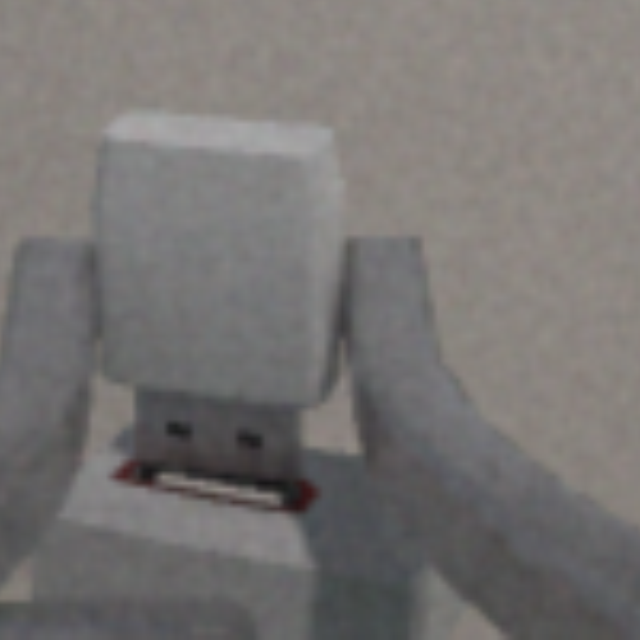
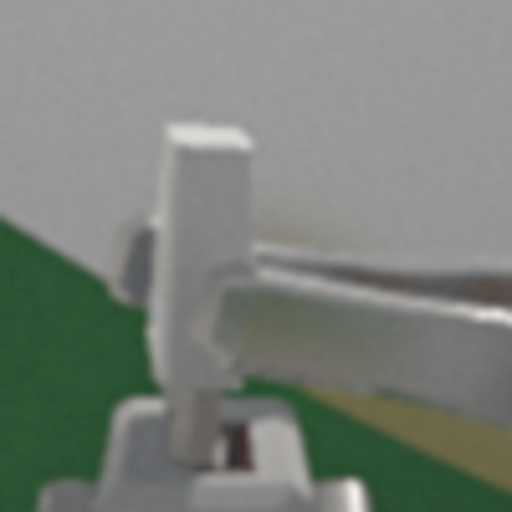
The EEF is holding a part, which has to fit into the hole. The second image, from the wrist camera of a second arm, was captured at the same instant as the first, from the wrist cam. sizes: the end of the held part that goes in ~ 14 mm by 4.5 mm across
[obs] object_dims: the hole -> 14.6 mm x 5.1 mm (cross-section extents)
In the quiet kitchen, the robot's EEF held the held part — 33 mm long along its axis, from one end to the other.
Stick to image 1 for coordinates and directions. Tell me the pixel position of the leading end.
(223, 462)
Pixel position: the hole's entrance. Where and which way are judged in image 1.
(220, 480)
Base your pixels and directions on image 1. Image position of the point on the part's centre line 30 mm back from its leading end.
(217, 162)
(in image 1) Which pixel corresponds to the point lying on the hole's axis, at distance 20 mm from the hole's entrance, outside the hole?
(222, 279)
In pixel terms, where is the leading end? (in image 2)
(187, 445)
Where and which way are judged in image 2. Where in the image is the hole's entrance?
(215, 446)
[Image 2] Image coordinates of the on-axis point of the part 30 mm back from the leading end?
(206, 162)
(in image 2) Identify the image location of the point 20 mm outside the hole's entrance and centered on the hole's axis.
(215, 261)
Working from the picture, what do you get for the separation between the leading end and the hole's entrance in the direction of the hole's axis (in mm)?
0 mm
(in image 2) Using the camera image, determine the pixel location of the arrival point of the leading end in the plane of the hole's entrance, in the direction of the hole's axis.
(187, 448)
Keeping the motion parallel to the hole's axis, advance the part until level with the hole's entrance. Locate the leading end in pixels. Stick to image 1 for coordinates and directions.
(223, 466)
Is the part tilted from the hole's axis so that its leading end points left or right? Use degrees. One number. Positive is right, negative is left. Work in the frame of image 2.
-3.5
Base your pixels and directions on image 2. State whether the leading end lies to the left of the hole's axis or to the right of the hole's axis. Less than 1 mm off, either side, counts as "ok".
left
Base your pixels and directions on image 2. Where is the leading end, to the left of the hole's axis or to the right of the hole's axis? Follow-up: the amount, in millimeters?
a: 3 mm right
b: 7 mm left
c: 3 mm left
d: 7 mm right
c
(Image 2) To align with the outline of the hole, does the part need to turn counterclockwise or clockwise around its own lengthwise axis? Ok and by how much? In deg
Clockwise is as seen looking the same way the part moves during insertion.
clockwise, 4.9 degrees
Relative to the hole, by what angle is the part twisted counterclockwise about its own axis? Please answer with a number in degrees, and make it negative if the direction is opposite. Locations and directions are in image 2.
4.9
